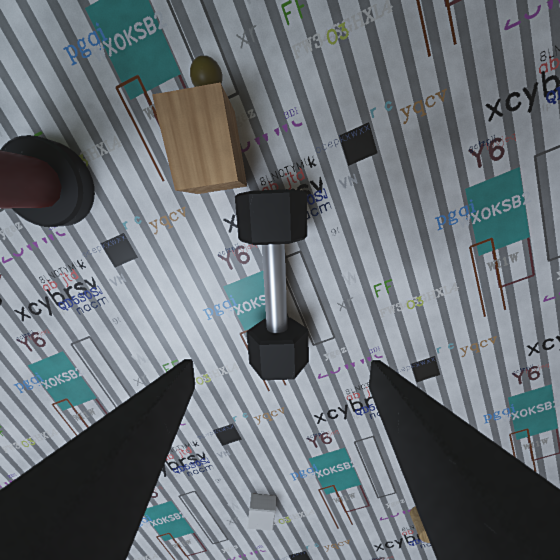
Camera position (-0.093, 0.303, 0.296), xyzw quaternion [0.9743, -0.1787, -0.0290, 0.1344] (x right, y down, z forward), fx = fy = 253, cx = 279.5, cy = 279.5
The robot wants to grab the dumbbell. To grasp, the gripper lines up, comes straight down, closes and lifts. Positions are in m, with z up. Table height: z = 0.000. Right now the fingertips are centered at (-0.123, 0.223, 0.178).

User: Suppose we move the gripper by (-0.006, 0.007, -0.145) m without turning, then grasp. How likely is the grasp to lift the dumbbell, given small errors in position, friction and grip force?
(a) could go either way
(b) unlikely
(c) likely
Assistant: a

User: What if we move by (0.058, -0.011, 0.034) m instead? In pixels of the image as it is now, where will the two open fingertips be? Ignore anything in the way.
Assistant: (309, 403) and (547, 405)

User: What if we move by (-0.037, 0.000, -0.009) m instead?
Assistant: (143, 381) and (303, 382)

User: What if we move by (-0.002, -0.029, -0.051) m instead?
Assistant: (231, 362) and (355, 363)

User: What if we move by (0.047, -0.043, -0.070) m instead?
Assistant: (295, 345) and (410, 345)

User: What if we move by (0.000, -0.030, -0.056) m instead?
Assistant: (234, 358) and (355, 359)

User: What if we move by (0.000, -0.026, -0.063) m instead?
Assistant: (234, 350) and (352, 351)

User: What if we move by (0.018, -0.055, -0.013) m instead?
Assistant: (265, 421) and (414, 422)

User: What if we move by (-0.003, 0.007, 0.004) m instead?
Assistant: (180, 368) and (362, 369)
